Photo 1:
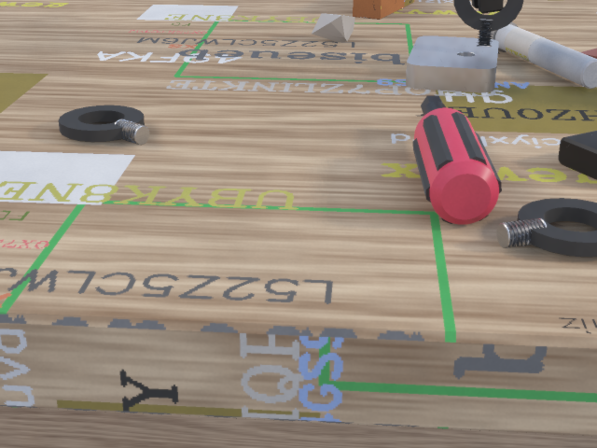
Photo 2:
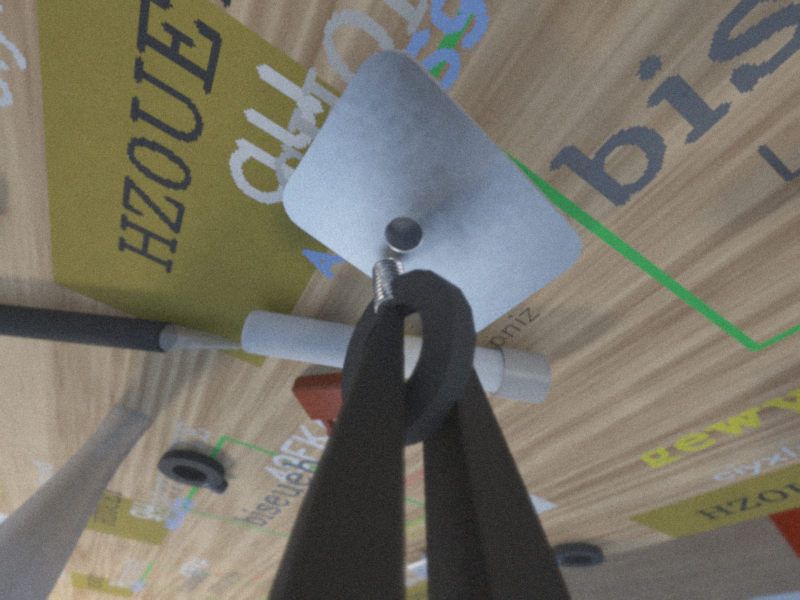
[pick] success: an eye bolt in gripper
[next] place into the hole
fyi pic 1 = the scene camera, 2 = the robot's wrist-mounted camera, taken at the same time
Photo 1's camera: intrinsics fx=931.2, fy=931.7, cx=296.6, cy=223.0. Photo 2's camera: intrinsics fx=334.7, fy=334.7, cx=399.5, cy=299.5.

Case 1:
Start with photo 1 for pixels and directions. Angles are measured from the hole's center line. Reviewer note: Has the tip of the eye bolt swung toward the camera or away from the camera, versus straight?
The tip has swung 14° toward the camera.
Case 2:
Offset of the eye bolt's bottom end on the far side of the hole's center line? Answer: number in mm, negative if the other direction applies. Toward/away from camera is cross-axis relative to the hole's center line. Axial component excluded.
2
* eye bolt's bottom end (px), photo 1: (484, 46)
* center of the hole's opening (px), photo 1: (466, 54)
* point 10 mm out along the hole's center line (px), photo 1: (467, 33)
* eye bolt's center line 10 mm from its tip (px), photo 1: (485, 25)
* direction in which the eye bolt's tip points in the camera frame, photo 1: [-0.06, 0.98, 0.19]
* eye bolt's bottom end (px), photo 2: (387, 269)
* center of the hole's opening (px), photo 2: (403, 235)
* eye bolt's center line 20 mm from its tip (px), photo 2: (396, 334)
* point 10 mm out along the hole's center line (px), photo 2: (401, 256)
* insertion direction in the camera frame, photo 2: [0.07, -0.61, 0.79]
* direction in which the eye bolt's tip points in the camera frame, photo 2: [-0.11, -0.73, 0.68]
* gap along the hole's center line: 4 mm
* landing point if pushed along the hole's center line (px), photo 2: (389, 261)
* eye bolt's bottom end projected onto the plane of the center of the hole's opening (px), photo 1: (483, 54)
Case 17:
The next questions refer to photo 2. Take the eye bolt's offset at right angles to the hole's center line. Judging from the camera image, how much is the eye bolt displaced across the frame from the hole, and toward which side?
3 mm toward the left
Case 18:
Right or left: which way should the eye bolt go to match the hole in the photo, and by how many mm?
Right, 3 mm
